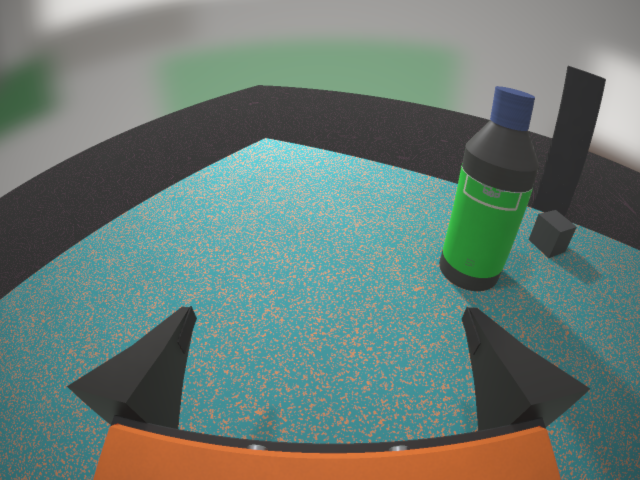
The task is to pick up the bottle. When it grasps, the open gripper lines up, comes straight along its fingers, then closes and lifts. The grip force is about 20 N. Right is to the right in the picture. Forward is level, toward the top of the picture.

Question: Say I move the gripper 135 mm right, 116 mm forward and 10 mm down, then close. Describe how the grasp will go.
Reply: It's held firmly, and lifts cleanly.

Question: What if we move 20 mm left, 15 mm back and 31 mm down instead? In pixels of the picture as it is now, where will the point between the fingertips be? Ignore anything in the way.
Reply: (281, 389)

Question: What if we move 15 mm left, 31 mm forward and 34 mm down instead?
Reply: (299, 312)

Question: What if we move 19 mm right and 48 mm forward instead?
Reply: (365, 238)

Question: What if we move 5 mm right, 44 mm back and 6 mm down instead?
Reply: (346, 435)

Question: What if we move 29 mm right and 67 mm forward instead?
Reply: (380, 216)

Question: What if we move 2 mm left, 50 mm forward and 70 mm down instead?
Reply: (323, 325)

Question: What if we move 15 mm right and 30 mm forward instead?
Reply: (362, 263)

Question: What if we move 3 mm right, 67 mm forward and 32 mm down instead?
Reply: (332, 262)
